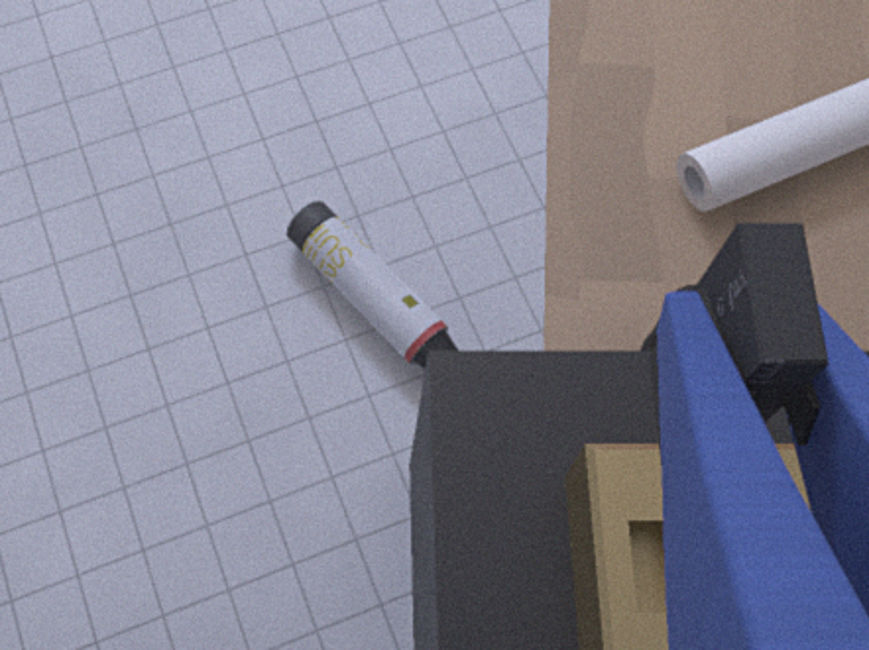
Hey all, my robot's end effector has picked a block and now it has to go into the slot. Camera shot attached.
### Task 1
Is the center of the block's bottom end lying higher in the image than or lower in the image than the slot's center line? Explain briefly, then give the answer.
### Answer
Tip at (679, 412), slot at (655, 565)
Gap along the axis ≈ 85.6 mm
Pushed straight in, it lands at (570, 545)
Its miss has a component of 20.1 px up in the image
Scale that way ≈ 5.38 px/mm
Offset = 20.1 / 5.38 = 3.7 mm
=> higher
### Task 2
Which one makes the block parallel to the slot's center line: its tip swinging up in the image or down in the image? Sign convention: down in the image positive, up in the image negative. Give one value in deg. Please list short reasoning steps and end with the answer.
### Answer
Tip at (679, 412)
30 mm back along its center line: (749, 330)
If it were straight, that would be at (748, 328)
The difference has a component of 1.9 px down in the image
At about 8.95 px/mm, that's 1.9 / 8.95 = 0.2 mm
Its tail end leans asin(0.2 / 30) = 0° that way
=> 0
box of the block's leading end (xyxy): [647, 357, 713, 470]
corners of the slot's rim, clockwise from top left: (627, 520), (673, 520), (684, 612), (637, 612)
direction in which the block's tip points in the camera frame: [0.00, 0.45, 0.90]
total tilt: 0°
